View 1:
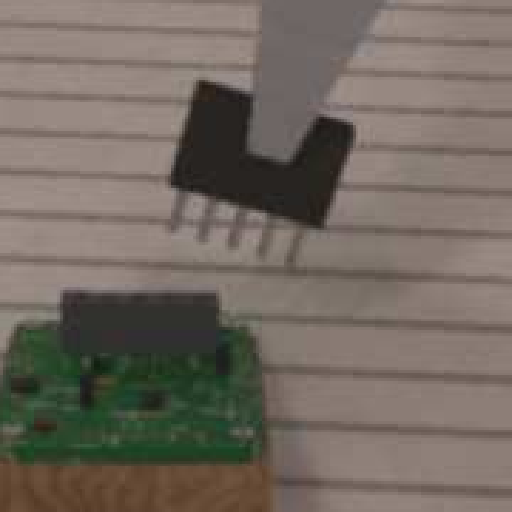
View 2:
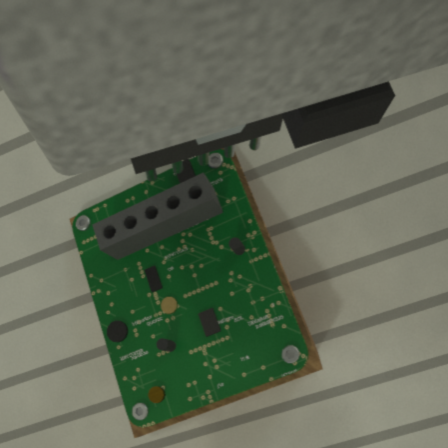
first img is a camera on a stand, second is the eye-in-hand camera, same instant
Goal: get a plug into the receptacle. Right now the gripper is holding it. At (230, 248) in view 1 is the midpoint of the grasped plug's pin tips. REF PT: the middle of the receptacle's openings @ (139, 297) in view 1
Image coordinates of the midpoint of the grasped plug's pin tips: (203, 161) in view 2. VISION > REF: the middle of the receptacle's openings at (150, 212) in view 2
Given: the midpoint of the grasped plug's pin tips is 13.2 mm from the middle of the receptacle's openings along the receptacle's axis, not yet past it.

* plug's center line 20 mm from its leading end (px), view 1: (254, 176)
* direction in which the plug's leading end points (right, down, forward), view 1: [-0.27, 0.83, 0.48]
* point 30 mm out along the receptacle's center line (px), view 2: (109, 175)
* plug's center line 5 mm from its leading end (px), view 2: (203, 152)
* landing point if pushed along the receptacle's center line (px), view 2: (214, 178)
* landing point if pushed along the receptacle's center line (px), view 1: (229, 296)
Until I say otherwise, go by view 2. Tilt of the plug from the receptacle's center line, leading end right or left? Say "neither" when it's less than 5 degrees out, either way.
left
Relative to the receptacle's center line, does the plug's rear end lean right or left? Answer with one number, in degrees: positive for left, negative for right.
-15.6
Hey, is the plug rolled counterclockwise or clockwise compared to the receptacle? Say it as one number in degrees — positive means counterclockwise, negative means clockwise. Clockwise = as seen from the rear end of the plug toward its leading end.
-1.1
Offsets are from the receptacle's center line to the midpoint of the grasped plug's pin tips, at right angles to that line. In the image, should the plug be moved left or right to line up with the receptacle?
Left
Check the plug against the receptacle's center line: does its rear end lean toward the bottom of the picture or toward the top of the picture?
up
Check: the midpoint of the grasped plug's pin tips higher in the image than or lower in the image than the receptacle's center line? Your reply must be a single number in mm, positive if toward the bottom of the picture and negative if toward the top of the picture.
-9
